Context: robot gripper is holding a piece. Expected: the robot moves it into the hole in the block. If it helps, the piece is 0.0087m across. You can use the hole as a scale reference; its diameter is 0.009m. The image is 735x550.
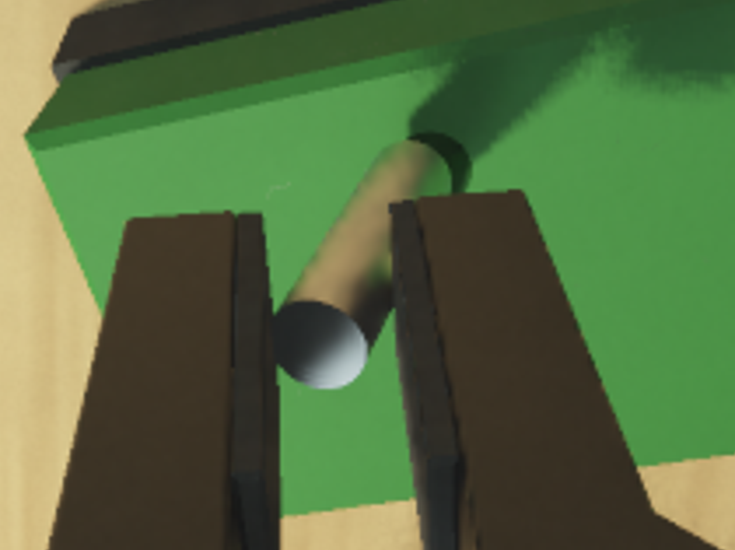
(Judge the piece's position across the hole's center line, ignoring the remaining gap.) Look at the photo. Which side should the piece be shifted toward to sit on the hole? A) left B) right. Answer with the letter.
B

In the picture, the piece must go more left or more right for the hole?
More right

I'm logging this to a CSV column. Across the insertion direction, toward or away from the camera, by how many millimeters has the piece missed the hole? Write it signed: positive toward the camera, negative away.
1.6

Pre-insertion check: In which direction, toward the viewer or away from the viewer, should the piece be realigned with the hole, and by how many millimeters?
Away from the viewer, 1.6 mm

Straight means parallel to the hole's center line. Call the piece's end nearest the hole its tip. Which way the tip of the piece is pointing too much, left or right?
It points too much to the right.

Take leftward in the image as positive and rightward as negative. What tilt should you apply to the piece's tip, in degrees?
9.3°

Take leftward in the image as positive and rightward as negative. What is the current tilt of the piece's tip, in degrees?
-9.3°
